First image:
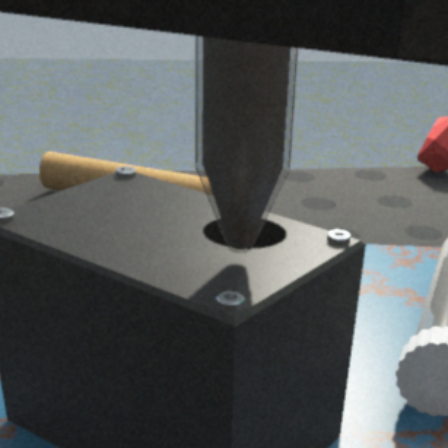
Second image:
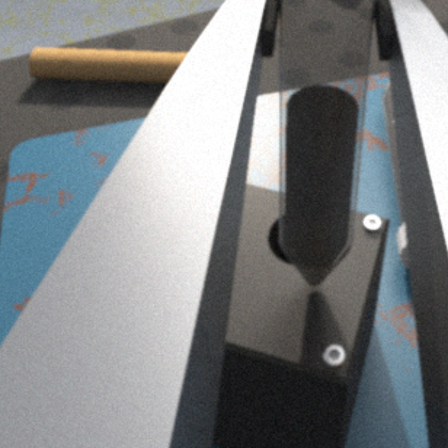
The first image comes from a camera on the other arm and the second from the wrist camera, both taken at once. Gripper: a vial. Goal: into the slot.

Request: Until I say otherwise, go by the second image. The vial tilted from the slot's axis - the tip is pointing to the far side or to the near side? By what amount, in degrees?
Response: Near side, 1°

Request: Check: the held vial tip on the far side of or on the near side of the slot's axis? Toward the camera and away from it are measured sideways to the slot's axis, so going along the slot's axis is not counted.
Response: Near side

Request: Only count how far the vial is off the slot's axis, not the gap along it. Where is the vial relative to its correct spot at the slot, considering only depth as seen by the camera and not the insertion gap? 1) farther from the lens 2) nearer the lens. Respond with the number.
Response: 2

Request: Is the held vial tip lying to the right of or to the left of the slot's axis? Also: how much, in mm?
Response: Right, 5.0 mm
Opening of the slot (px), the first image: x=244, y=231
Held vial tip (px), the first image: x=239, y=249
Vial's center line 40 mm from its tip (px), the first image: x=245, y=74
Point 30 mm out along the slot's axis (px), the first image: x=249, y=115
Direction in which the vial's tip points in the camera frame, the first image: [-0.05, 0.82, 0.57]
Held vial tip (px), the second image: x=314, y=278
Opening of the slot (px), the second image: x=301, y=236
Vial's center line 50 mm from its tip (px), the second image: x=319, y=161
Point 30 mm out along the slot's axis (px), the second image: x=303, y=174
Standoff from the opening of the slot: 3.0 mm
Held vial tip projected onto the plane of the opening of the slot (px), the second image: x=314, y=284
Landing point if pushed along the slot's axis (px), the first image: x=239, y=260
